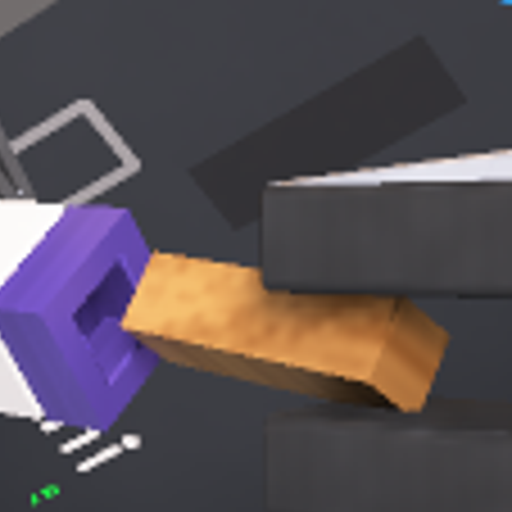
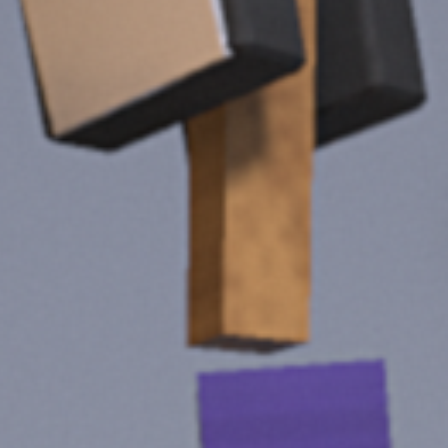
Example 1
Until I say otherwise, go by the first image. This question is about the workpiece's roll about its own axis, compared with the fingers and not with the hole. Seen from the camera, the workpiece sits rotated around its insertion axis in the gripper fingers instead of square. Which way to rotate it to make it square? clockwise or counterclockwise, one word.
counterclockwise
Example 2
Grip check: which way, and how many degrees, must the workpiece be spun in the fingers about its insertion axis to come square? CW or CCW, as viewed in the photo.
CCW 28.1°
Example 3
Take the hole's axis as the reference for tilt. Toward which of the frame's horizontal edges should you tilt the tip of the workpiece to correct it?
Toward the bottom edge
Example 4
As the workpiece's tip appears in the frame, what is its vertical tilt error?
Tip tilted up
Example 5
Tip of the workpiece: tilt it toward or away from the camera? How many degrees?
Toward, 3.9°
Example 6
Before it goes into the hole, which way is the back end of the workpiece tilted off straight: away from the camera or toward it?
The back end is tilted 3.9° toward the camera.
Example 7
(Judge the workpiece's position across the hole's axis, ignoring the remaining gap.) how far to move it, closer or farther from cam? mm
closer, 2.2 mm
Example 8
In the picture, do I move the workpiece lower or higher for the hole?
Move it lower in the picture.
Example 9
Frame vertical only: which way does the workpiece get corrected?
Toward the bottom
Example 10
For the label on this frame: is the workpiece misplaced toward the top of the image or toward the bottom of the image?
Top
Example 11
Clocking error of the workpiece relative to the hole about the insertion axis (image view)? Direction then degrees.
CCW 22.6 deg
